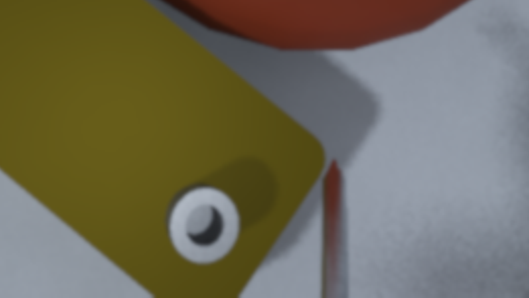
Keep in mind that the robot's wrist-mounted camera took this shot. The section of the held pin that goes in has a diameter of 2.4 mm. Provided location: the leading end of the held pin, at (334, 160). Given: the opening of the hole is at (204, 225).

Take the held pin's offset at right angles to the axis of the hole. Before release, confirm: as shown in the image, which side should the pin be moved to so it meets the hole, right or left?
Left
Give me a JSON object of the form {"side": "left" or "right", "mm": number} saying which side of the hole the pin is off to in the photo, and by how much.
{"side": "right", "mm": 10}
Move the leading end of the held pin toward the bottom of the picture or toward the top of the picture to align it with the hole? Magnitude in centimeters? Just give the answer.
Down, 0.8 cm
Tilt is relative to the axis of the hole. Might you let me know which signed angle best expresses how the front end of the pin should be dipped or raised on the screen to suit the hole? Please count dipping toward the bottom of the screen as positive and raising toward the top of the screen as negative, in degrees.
+32°
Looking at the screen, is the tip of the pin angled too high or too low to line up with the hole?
Too high
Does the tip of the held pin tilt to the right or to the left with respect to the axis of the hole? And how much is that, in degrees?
Right, 9°
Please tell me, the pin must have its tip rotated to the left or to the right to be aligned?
To the left.
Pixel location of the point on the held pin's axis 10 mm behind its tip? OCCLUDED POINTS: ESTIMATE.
(334, 224)
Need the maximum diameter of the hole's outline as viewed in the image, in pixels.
42 px
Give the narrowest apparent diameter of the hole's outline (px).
38 px
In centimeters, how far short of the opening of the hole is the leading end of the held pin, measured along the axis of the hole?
Unclear from nearly end-on: roughly 1.9 to 3.5 cm. A look from the side would help.
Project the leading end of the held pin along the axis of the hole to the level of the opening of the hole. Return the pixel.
(289, 151)
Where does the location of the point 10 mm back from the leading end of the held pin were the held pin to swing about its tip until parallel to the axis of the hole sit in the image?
(354, 164)
